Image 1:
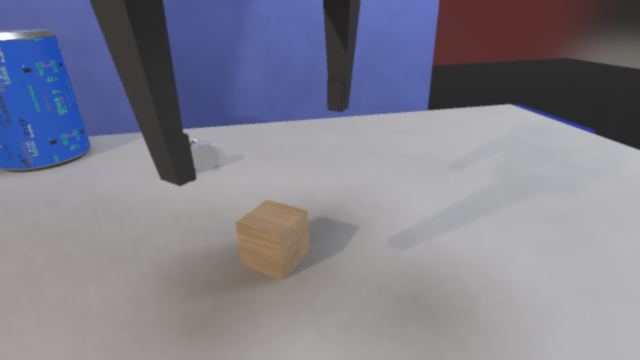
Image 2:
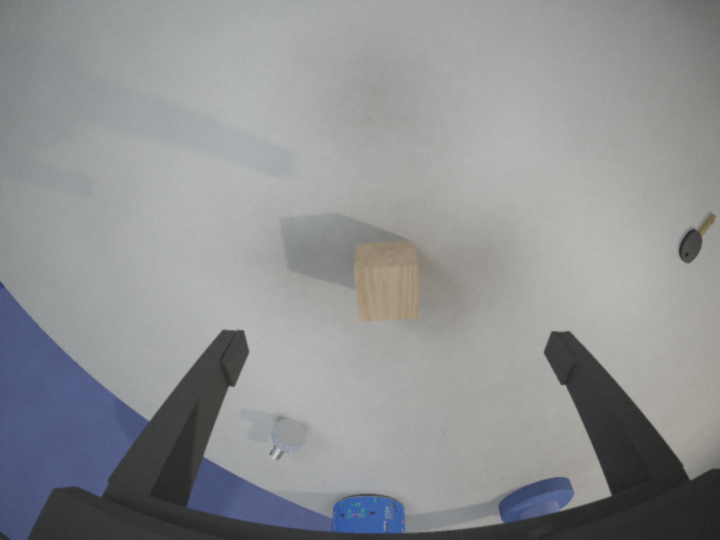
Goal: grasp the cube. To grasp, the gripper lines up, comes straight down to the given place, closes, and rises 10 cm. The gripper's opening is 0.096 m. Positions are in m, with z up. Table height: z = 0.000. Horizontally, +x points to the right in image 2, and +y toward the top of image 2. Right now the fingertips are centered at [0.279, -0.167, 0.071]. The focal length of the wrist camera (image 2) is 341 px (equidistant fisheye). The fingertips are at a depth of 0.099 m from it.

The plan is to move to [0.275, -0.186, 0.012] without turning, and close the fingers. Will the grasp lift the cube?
Yes.

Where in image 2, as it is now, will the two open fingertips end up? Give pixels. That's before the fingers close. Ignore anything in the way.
[282, 292] and [480, 295]

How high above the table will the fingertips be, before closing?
0.012 m

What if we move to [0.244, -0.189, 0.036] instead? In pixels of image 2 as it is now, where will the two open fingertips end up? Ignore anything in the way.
[208, 324] and [423, 331]

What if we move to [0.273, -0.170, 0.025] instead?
[268, 276] and [490, 279]
